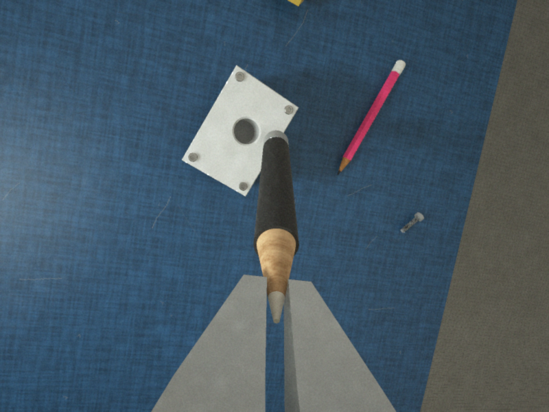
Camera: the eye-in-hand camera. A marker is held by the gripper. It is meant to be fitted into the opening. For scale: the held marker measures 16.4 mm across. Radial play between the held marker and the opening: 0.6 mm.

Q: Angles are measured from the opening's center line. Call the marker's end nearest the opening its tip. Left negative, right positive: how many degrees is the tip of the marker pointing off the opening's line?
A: 10°

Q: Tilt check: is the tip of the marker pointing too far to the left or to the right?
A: right

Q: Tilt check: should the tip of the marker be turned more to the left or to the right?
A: left

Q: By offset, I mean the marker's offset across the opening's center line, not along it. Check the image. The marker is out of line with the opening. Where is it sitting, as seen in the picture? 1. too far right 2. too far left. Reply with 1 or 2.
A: 1

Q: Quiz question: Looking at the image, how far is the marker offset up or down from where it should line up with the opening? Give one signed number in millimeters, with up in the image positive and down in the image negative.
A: -7 mm

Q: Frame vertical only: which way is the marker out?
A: Toward the bottom

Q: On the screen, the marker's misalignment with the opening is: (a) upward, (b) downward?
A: (b) downward

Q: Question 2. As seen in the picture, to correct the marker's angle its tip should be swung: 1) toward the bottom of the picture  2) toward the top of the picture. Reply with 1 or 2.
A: 1

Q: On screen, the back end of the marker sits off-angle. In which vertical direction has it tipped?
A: Down

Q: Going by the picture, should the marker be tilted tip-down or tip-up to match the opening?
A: tip-down
